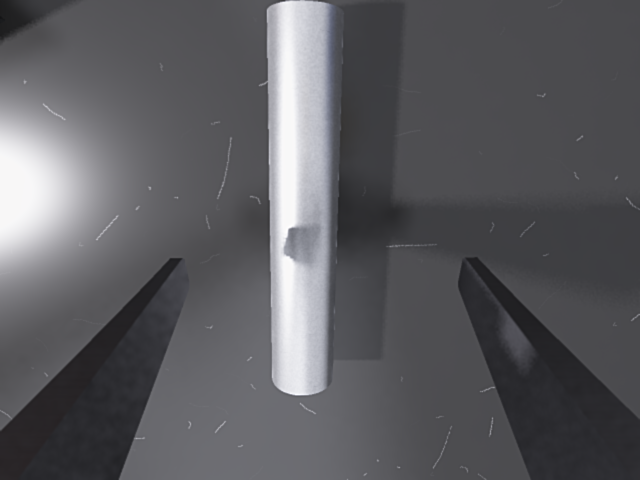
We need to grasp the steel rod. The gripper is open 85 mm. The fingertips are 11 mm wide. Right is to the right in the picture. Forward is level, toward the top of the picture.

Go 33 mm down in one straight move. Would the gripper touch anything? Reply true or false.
false
